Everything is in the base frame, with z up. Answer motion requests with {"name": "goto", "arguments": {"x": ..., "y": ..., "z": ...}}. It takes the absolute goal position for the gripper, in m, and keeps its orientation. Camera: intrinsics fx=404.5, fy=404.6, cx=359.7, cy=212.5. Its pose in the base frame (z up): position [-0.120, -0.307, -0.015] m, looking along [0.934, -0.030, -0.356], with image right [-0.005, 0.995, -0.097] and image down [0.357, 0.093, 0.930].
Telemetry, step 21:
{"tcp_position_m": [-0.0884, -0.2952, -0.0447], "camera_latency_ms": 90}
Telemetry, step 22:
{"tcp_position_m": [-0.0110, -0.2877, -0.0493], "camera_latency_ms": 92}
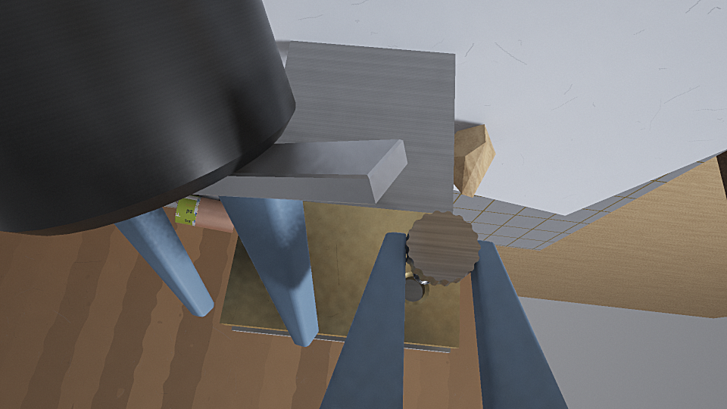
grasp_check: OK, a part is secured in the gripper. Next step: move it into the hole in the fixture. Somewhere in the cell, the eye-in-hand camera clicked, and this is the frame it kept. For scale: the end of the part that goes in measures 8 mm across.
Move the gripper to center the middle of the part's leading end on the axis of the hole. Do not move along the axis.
{"name": "goto", "arguments": {"x": -0.0110, "y": -0.2890, "z": -0.0474}}
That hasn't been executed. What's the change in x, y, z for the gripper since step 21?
[0.0774, 0.0075, -0.0046]
